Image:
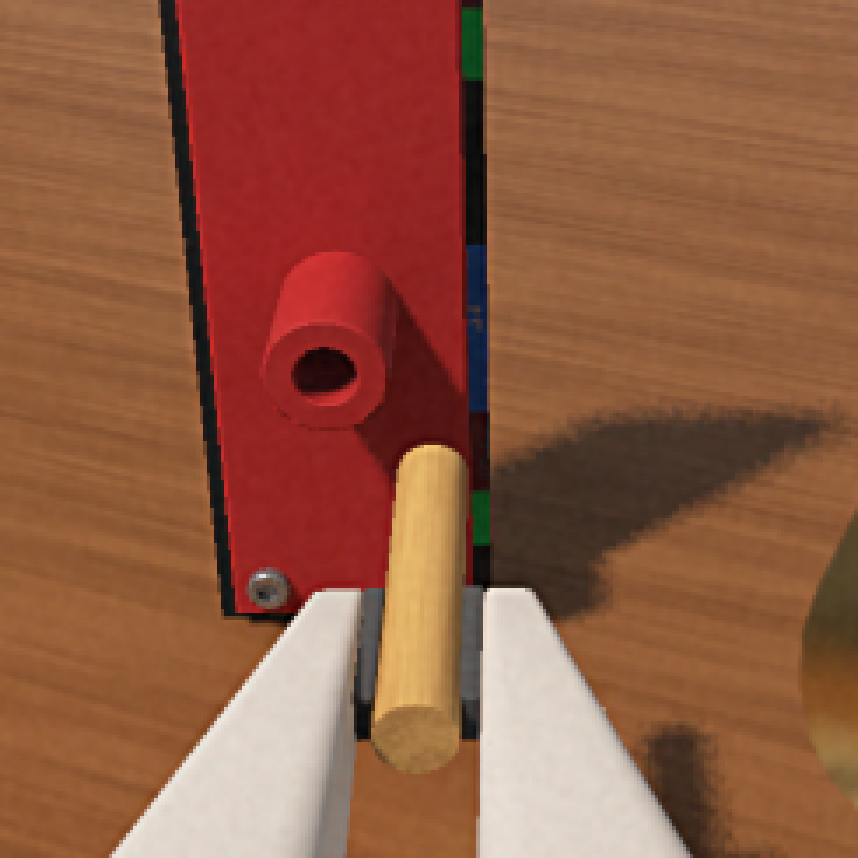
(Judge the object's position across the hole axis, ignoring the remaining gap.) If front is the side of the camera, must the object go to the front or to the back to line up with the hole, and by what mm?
To the back, 5.9 mm.

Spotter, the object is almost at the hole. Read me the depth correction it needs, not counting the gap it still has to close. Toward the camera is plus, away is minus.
-5.9 mm

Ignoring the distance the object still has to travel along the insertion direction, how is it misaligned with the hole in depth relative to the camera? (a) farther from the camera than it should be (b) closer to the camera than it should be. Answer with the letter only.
b

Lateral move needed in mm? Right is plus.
-14.0 mm

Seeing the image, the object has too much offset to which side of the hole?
The right

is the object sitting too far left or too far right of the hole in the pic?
too far right
